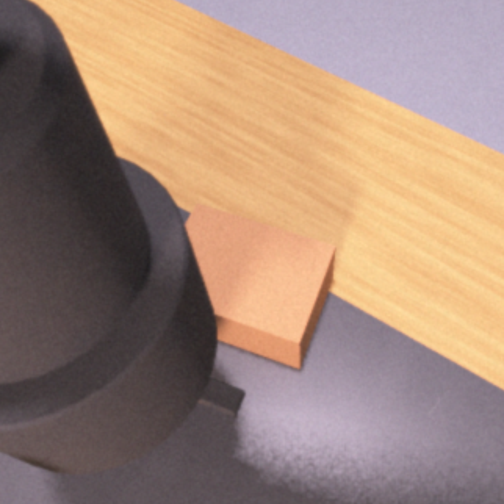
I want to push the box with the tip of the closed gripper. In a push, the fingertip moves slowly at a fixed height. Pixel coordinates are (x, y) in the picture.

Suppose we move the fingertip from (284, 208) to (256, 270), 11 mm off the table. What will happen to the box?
It slides along with almost no turn.
